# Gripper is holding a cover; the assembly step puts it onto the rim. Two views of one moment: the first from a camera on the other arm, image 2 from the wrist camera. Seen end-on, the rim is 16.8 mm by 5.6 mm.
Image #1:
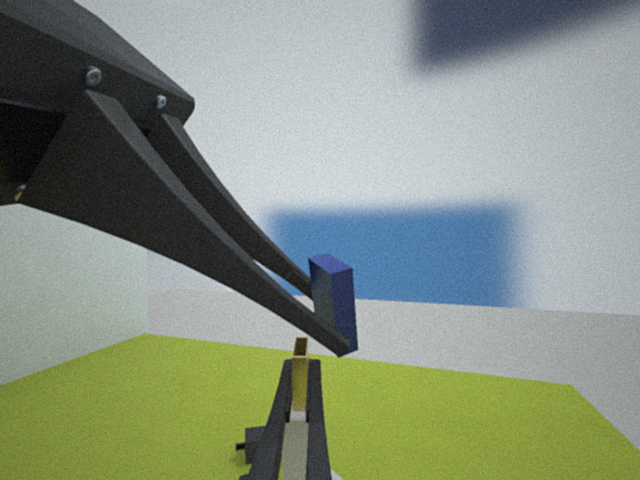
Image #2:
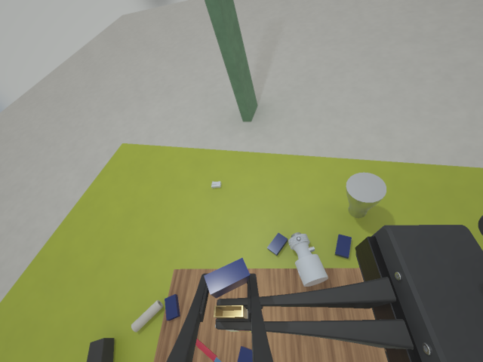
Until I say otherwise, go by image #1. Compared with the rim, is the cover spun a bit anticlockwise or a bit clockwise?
anticlockwise

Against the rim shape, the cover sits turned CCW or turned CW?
CCW

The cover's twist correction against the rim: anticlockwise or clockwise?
The twist correction is clockwise.

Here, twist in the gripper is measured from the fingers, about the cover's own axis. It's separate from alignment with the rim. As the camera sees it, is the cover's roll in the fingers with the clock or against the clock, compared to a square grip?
against the clock

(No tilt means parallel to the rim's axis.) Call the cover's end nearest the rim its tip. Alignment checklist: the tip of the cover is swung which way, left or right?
right

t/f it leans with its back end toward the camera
true

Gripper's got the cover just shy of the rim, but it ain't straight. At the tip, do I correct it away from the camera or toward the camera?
Toward

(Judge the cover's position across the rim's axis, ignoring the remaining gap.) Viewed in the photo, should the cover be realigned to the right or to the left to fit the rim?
Left
